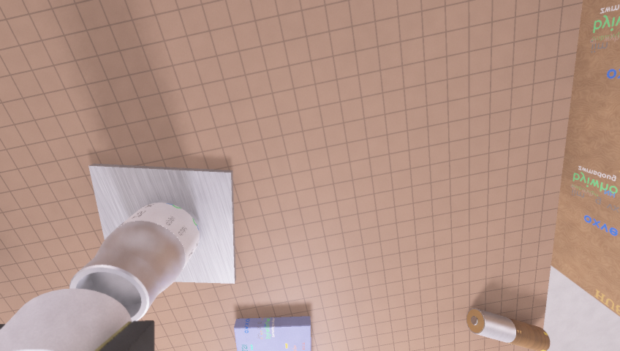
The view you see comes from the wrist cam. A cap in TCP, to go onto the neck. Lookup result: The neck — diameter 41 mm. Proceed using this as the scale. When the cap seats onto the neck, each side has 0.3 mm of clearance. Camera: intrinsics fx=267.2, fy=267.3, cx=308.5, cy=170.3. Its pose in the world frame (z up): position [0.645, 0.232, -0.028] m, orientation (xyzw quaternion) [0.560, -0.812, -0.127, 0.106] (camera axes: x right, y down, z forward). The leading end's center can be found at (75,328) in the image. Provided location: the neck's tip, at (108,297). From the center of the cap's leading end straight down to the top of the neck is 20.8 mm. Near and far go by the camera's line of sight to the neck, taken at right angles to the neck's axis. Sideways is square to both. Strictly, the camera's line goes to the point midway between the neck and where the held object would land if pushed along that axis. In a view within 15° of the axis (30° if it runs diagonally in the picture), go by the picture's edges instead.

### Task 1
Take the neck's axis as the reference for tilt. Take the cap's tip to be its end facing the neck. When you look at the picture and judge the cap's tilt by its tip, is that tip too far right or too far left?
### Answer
The tip is too far left.
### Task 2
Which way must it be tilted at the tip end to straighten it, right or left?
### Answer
right
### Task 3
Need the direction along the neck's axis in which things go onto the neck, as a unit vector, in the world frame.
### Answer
[0.00, 0.00, -1.00]
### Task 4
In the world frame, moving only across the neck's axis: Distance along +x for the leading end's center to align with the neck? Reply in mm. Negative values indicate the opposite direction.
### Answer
-2
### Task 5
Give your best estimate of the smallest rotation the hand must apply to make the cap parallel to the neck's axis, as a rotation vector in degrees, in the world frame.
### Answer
[-11, 5, 0]
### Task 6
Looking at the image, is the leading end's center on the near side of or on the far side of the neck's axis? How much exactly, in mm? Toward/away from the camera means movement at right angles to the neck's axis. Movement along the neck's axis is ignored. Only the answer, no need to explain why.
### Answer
Near side, 2 mm
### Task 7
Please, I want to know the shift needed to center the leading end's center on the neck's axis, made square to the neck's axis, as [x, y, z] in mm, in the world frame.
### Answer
[-2.5, 0.5, 0.0]
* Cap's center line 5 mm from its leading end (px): (69,338)
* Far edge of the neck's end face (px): (90,318)
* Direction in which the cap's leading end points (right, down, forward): [-0.24, -0.32, 0.92]
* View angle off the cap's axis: 50°
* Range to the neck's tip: 19.1 cm
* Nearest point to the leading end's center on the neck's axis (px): (78,332)
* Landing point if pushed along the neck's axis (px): (106,294)
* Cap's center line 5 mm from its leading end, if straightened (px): (66,338)
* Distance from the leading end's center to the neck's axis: 3 mm
